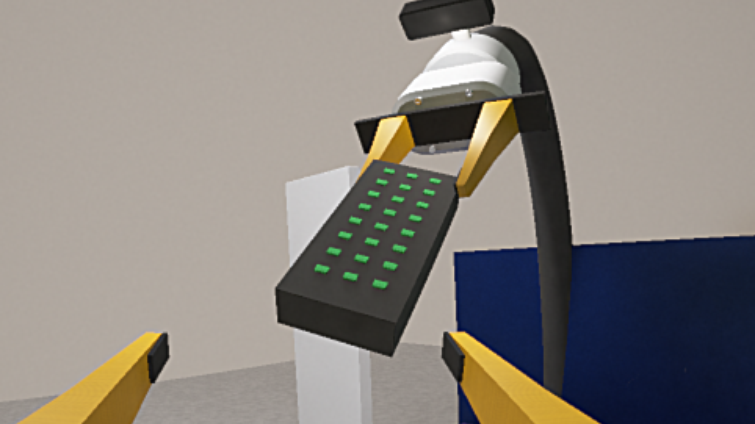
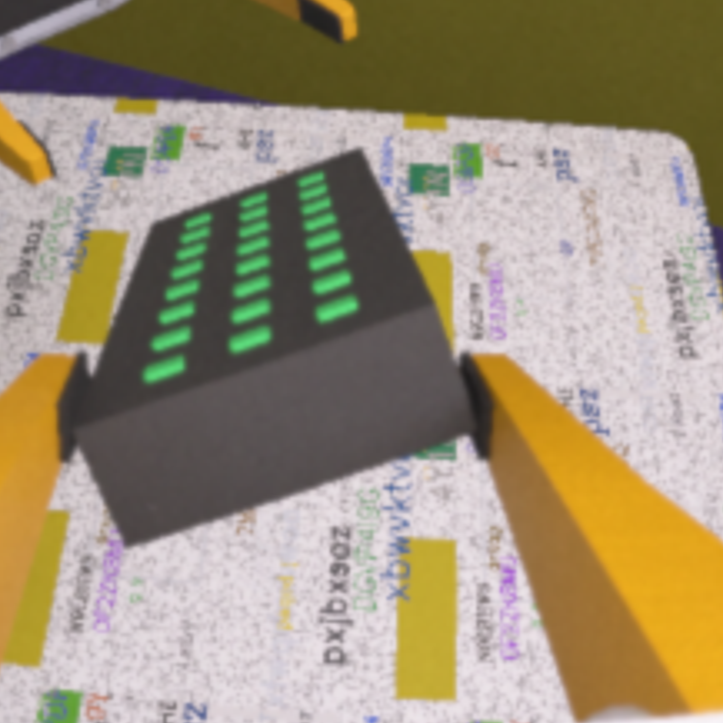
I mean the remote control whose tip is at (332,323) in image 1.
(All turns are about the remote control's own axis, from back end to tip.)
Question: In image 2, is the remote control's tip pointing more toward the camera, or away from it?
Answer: away
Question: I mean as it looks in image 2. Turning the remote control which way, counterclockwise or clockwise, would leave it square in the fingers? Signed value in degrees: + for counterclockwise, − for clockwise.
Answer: -20.4
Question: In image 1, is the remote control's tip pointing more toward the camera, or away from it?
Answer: toward
